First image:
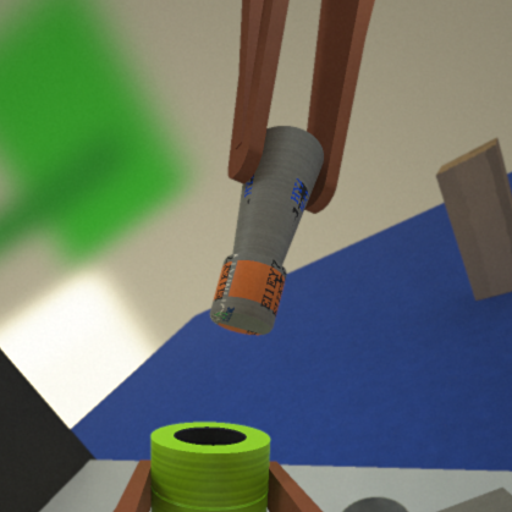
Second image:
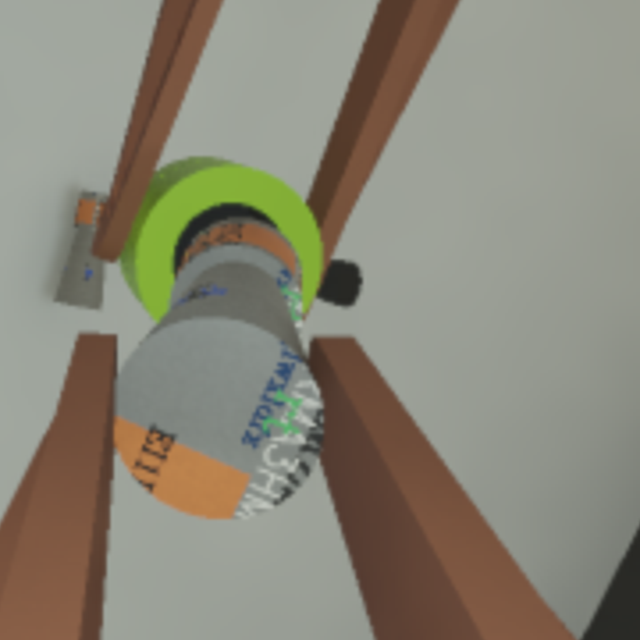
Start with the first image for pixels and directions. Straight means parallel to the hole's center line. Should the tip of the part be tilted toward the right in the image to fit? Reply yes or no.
yes
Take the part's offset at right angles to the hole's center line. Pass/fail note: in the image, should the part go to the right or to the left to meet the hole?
To the left
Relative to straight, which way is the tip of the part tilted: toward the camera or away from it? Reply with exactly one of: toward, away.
toward
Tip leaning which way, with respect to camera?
Toward the camera.
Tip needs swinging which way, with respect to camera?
Away from the camera.
